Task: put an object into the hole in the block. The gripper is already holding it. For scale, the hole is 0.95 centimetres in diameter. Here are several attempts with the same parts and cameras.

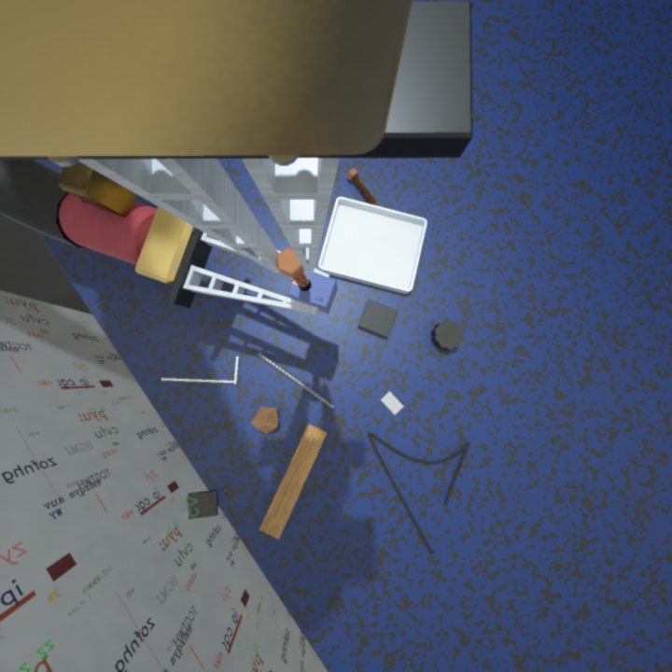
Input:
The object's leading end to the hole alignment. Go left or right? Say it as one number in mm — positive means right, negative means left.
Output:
0.0
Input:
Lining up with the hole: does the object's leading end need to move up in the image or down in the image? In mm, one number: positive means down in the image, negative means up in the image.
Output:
0.0
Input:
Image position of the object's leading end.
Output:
(302, 281)
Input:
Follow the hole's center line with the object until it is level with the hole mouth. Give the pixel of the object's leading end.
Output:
(304, 284)
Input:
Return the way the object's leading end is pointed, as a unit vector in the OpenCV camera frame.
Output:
[0.01, 0.02, 1.00]

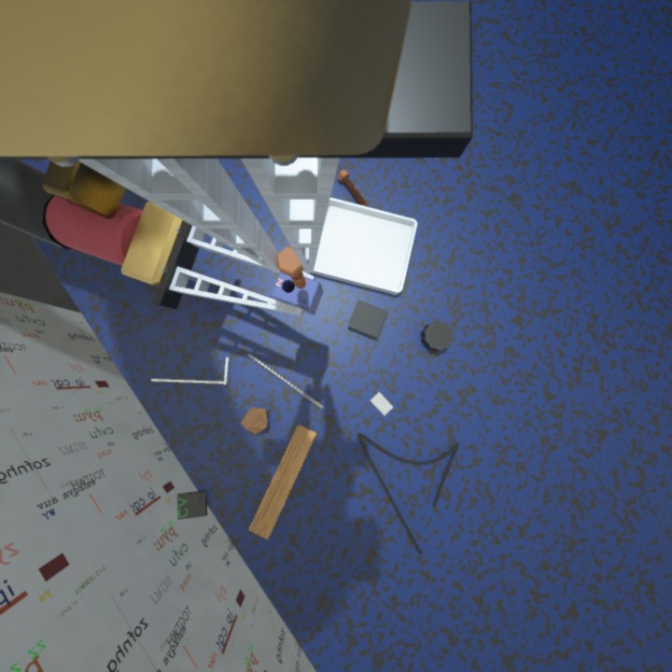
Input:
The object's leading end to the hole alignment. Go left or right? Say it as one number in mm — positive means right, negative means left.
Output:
-10.6
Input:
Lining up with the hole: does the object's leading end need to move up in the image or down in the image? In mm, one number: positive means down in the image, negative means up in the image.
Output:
-0.2
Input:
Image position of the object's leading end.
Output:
(300, 283)
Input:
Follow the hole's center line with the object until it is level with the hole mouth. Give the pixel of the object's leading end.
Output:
(303, 286)
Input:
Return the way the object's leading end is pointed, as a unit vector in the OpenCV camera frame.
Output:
[-0.02, 0.05, 1.00]

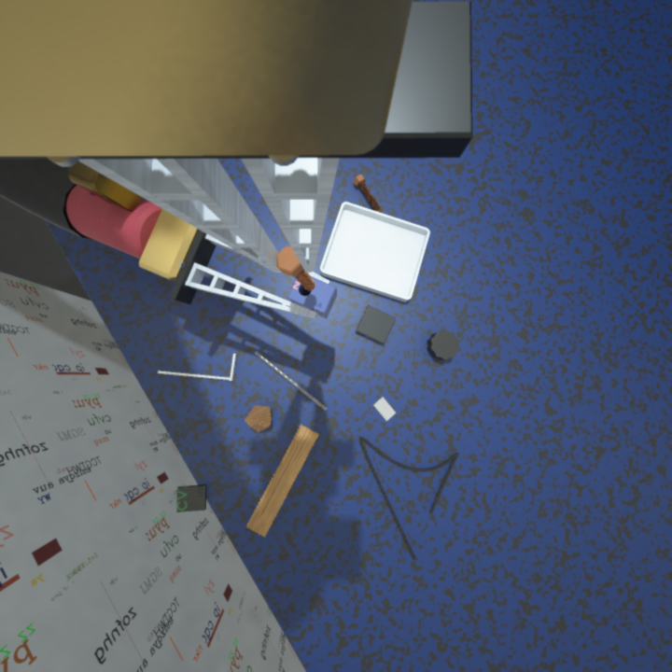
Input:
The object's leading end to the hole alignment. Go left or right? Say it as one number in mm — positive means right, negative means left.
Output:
-5.1
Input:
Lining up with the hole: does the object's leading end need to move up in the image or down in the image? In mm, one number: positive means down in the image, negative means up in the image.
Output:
0.4
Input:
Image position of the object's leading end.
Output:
(310, 285)
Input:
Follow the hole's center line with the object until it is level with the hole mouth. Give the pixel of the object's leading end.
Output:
(312, 289)
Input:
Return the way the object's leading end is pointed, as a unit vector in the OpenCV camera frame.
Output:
[0.11, 0.09, 0.99]

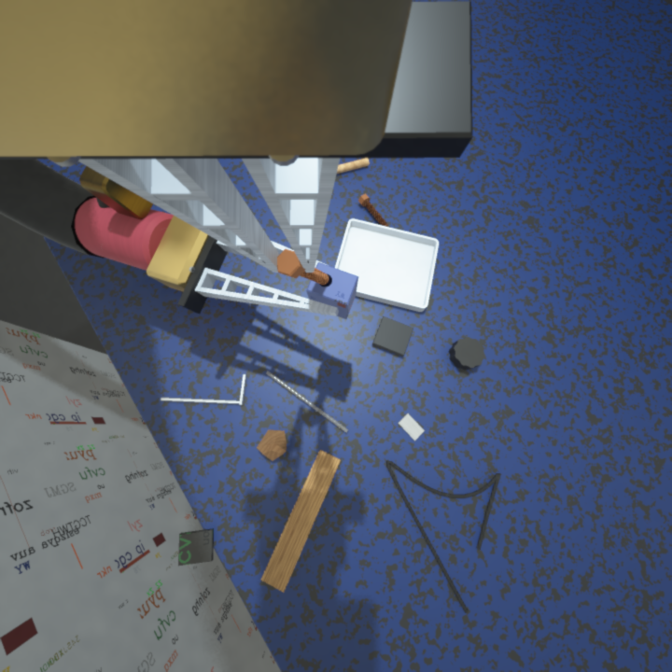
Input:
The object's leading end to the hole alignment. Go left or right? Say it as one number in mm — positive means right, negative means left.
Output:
1.2
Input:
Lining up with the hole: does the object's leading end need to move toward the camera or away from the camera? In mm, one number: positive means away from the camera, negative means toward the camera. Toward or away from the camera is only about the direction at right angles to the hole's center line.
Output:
-0.9
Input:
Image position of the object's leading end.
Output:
(323, 278)
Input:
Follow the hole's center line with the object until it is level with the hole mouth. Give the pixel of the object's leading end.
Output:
(323, 279)
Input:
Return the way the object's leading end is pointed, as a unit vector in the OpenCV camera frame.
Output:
[0.30, -0.02, 0.96]
